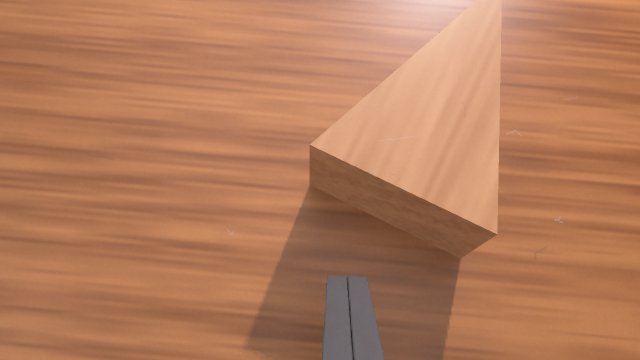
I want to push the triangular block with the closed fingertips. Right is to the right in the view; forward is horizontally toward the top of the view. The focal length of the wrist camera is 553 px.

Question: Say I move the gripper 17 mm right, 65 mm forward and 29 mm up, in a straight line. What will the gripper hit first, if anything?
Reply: Nothing

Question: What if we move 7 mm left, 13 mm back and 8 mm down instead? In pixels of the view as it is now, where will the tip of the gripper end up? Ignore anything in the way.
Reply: (321, 342)

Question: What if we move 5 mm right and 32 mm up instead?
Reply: (378, 279)
